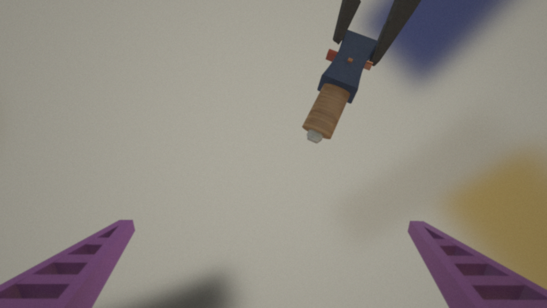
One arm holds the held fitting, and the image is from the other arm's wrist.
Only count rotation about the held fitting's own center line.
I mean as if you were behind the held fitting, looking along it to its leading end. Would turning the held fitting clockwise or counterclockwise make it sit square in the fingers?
Counterclockwise
